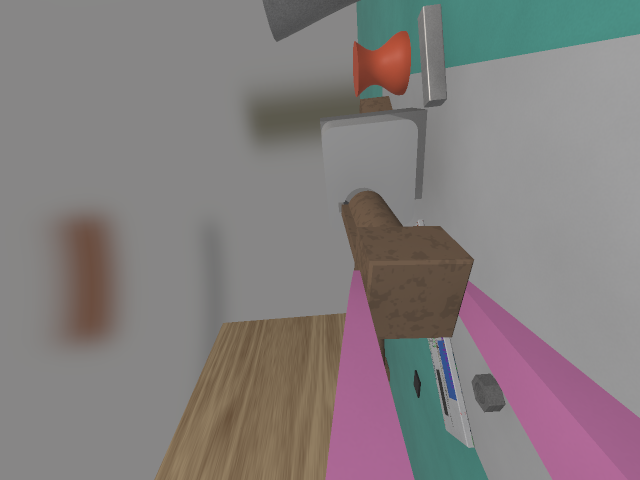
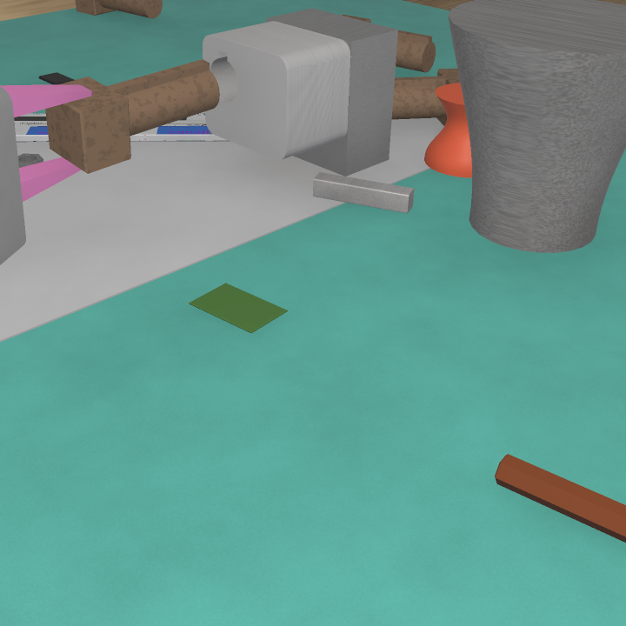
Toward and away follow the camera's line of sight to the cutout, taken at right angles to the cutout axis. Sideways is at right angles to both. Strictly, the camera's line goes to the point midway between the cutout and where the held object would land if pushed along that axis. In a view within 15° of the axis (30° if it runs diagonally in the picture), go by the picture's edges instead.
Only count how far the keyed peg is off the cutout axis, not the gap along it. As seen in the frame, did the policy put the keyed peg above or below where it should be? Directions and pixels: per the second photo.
Below
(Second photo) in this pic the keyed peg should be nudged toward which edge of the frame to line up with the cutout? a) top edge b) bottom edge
a
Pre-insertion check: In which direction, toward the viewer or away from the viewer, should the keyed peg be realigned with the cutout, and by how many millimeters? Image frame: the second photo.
Away from the viewer, 2.9 mm
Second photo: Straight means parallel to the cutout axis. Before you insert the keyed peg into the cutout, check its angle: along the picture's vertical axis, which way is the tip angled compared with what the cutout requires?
Up
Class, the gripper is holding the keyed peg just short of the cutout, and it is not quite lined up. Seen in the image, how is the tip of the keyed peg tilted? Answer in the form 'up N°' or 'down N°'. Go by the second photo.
up 1.9°
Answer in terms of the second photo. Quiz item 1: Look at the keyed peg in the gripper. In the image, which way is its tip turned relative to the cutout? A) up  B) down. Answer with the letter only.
A
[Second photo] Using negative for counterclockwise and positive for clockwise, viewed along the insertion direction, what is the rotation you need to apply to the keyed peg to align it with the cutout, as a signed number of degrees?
-6.0°
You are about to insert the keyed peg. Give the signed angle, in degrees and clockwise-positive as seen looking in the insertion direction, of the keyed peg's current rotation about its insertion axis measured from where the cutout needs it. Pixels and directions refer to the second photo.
+6.0°
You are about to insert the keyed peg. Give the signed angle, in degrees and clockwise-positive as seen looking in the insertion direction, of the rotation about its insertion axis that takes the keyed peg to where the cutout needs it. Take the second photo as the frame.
-6.0°
